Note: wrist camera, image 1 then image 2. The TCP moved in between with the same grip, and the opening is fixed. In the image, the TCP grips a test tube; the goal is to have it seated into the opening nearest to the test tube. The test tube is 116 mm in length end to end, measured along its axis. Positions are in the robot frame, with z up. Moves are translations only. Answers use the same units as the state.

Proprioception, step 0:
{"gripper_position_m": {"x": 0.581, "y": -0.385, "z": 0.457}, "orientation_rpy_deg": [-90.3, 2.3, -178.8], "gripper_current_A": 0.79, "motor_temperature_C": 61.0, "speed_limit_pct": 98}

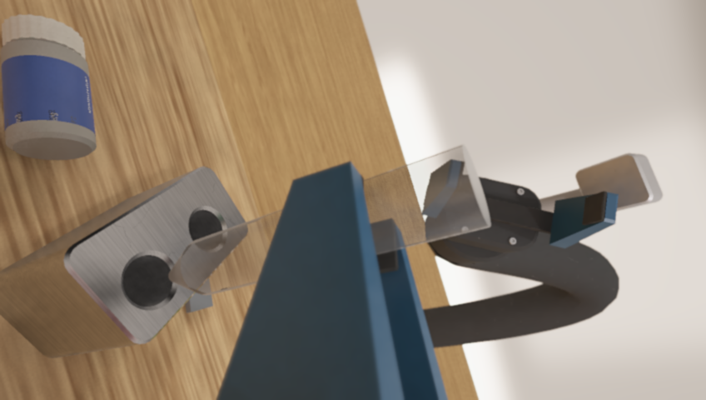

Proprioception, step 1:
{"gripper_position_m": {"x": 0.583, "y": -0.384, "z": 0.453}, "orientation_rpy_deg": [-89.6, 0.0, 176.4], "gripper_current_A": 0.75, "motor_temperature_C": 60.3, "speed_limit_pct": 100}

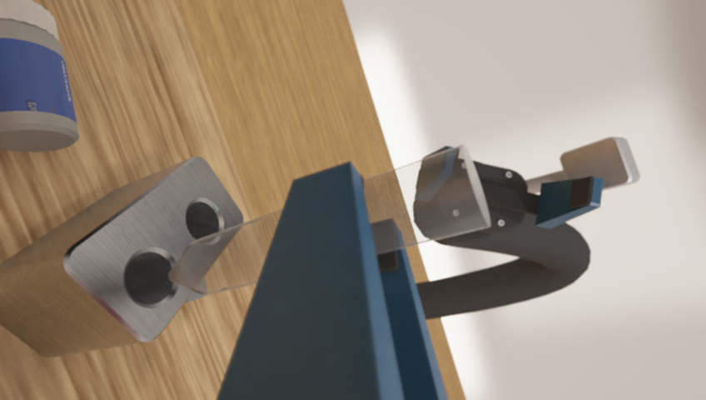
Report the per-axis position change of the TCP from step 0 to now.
{"x": 0.002, "y": 0.001, "z": -0.004}
